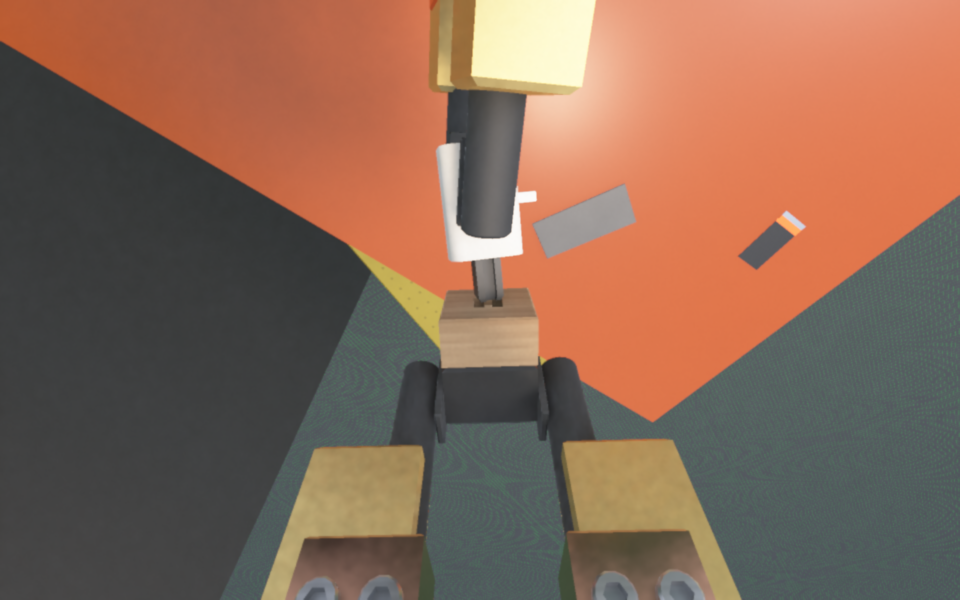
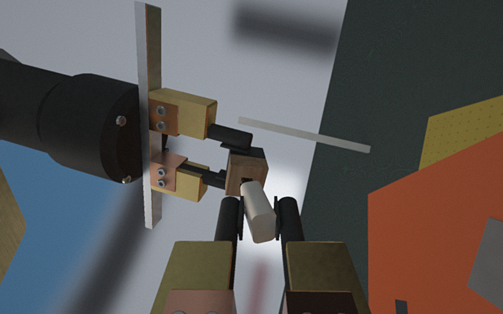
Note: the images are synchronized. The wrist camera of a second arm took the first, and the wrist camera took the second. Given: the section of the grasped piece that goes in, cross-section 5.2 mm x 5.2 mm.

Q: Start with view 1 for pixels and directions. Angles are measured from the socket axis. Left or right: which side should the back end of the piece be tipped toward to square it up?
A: Right
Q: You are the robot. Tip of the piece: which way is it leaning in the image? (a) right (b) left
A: a
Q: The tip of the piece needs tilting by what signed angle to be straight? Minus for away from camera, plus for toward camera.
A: -8°
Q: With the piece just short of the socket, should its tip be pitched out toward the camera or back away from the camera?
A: Back away from the camera
